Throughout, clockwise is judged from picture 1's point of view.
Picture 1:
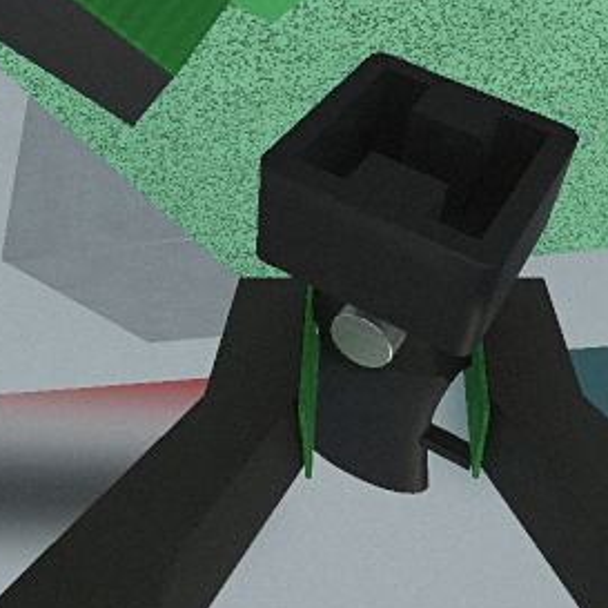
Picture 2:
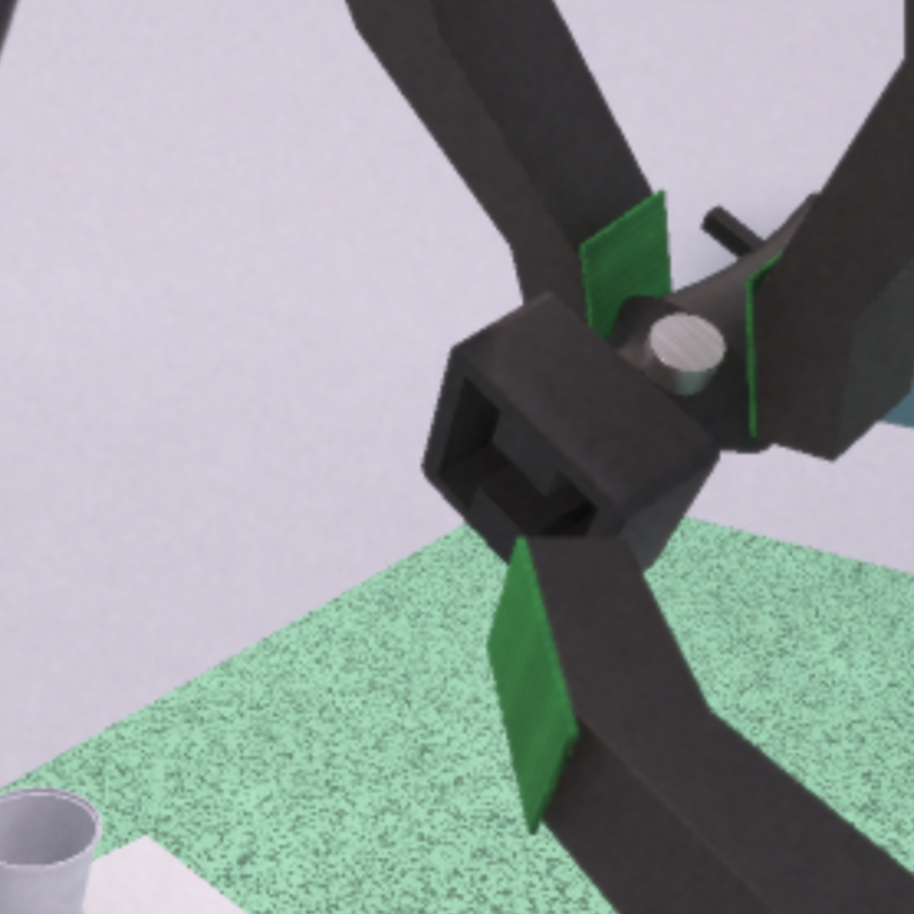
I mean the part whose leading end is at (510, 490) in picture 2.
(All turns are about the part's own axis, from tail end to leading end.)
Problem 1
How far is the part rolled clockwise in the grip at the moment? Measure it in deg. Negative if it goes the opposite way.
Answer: 28
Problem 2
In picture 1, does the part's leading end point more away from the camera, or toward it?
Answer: toward
